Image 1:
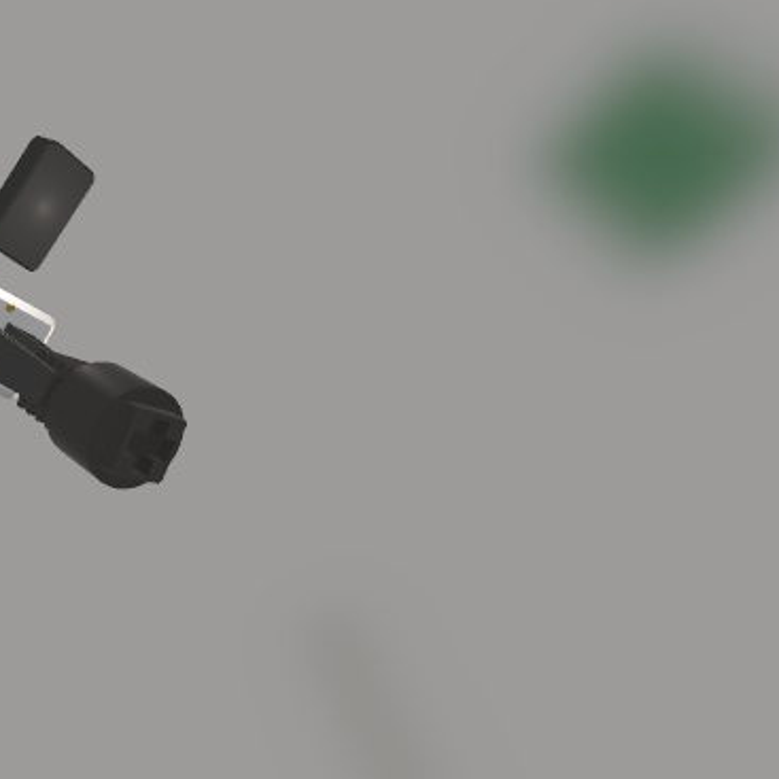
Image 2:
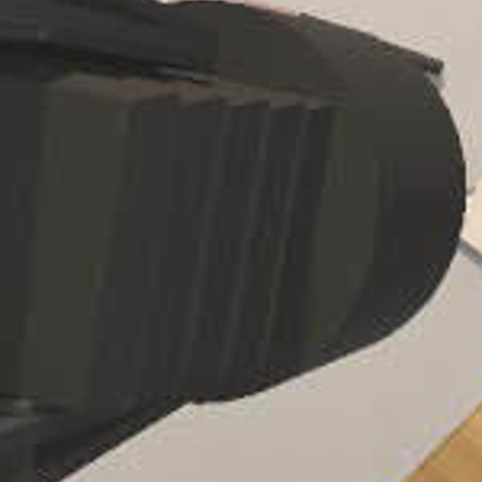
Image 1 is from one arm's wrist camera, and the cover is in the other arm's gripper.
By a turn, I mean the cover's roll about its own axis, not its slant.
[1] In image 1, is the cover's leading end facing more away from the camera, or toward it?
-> toward
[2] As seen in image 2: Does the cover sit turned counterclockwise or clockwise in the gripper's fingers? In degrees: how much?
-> 8° clockwise
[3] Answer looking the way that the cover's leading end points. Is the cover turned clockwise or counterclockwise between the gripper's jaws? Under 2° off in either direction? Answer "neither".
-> clockwise
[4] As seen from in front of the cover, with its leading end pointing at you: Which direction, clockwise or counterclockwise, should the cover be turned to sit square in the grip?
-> clockwise
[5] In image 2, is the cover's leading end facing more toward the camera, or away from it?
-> away
